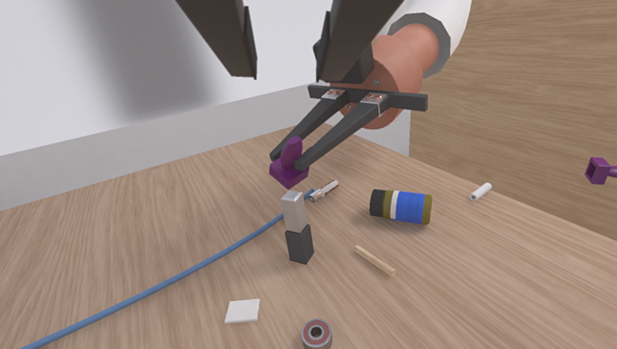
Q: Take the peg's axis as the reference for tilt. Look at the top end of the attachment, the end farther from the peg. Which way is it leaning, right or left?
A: Right
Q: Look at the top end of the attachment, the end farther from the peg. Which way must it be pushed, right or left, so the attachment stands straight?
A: Left
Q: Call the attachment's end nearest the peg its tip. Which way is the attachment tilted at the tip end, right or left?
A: Left
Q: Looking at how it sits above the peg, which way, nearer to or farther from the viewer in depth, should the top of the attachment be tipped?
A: Away from the viewer
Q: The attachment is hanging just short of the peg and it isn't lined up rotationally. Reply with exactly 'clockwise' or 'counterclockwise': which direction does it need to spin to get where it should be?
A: counterclockwise
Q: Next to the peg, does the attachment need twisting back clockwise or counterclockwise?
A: counterclockwise
